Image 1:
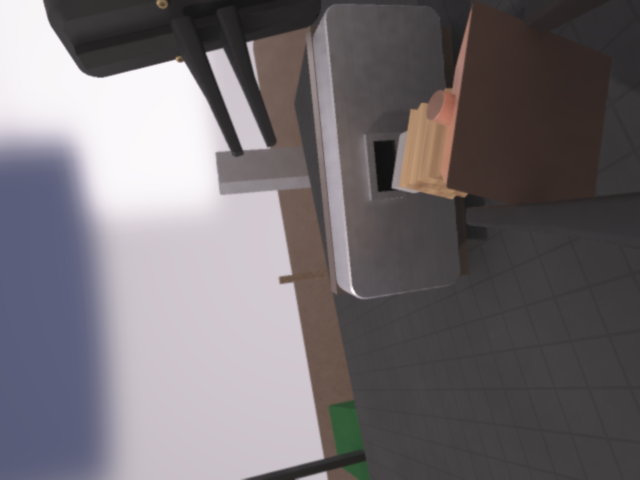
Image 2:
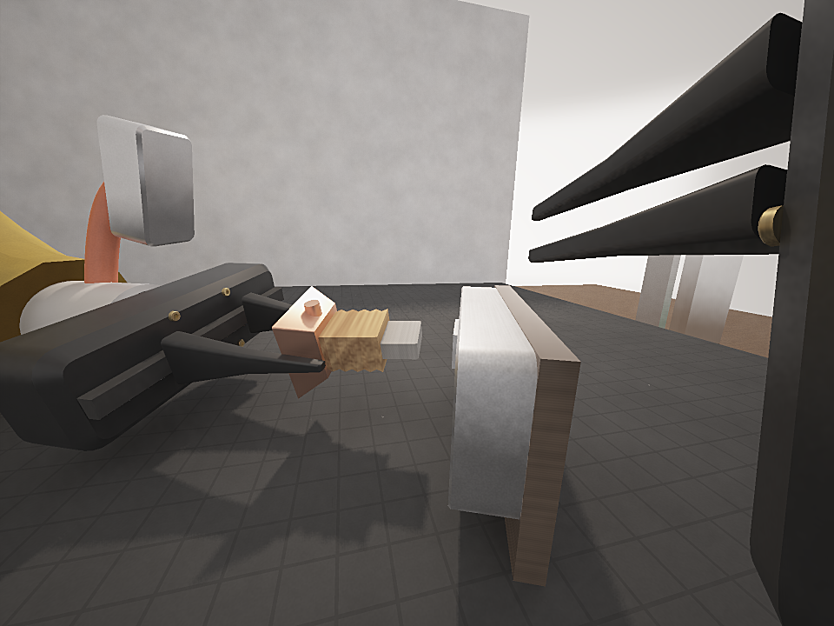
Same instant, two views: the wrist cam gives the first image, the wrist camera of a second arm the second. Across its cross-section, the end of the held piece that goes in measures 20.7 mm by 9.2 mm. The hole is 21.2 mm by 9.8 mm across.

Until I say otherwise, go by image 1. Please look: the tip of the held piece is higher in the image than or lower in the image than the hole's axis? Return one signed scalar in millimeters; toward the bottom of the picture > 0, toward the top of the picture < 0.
2
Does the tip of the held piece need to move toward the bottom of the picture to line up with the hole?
no
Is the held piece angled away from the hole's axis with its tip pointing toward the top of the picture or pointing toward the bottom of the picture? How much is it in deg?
1.3° down
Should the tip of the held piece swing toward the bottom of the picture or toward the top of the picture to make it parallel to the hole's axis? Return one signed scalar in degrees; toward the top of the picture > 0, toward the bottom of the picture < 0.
1.3
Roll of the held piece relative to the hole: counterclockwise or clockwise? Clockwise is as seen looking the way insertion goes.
clockwise
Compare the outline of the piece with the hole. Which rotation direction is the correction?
Counterclockwise
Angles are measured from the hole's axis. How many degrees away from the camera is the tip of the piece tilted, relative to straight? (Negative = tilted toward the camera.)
-3.9°
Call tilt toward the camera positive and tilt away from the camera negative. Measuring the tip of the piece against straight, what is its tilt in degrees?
+3.9°
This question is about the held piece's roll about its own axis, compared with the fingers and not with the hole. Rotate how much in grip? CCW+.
+6.0°
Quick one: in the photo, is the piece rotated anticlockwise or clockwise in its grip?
It's rotated clockwise in its grip.
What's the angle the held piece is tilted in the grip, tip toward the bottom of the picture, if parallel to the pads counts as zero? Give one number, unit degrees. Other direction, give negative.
2.7
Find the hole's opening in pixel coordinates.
[386, 165]
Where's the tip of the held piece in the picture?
[405, 164]
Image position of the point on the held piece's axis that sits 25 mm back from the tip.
[444, 150]
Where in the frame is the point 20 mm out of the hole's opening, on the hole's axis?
[408, 158]
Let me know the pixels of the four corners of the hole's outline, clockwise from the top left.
[373, 141], [394, 139], [399, 190], [377, 192]
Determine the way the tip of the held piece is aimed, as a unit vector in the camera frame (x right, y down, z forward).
[-0.30, 0.00, 0.95]
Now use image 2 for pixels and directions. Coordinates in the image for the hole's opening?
[453, 341]
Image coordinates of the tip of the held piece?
[419, 339]
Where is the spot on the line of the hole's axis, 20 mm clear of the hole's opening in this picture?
[413, 339]
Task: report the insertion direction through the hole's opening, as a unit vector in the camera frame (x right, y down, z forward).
[0.99, 0.05, -0.15]
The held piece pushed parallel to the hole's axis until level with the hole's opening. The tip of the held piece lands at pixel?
[453, 341]
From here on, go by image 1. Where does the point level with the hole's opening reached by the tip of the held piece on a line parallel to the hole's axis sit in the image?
[387, 170]
